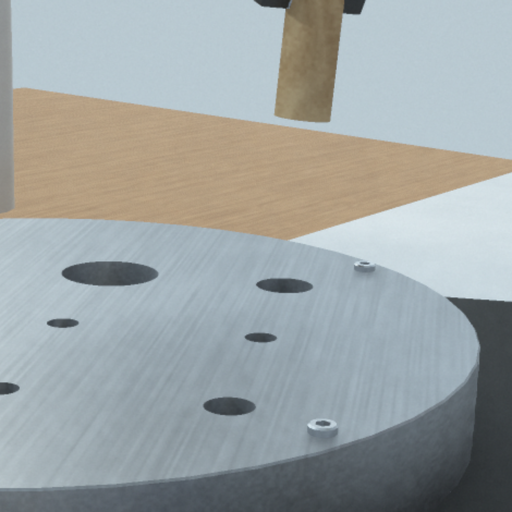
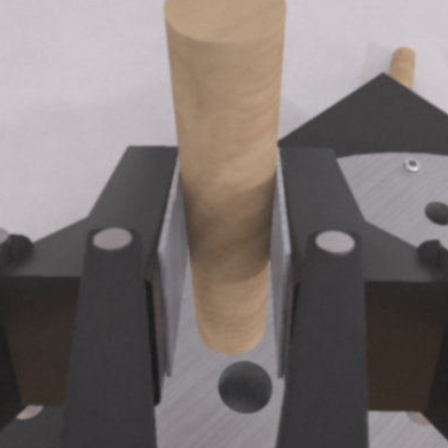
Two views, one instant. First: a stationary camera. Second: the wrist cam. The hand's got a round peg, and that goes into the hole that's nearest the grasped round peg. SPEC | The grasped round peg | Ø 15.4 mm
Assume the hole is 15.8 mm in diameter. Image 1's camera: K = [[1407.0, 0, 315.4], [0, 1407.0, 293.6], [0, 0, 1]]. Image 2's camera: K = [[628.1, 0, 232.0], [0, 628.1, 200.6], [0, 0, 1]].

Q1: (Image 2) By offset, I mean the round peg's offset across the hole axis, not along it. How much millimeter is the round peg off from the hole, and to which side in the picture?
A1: 7 mm to the left
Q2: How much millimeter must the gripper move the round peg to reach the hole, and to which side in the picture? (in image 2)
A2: 7 mm to the right
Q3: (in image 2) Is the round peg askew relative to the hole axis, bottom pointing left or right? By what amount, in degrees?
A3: right, 5°
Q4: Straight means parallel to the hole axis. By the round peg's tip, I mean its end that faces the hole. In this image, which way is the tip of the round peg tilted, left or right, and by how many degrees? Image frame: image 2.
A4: Right, 5 degrees
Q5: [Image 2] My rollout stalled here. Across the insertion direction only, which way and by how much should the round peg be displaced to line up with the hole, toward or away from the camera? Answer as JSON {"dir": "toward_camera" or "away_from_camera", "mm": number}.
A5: {"dir": "away_from_camera", "mm": 6}
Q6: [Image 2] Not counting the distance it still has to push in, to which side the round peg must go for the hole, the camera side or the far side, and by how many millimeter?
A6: To the far side, 6 mm.
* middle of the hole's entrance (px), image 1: (284, 285)
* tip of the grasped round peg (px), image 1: (302, 118)
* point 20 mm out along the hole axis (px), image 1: (287, 214)
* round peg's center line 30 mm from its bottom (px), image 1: (314, 6)
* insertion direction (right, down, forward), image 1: [-0.05, 0.96, 0.27]
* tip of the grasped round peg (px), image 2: (230, 323)
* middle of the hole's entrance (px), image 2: (245, 386)
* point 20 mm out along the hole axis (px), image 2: (252, 355)
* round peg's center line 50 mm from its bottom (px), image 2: (228, 173)
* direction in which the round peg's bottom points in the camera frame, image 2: [0.01, 0.64, 0.77]
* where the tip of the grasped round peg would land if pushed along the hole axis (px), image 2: (218, 400)
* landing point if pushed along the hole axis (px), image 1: (295, 278)
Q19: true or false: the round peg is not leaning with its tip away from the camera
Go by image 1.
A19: true
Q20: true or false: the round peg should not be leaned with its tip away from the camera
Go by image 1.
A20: false
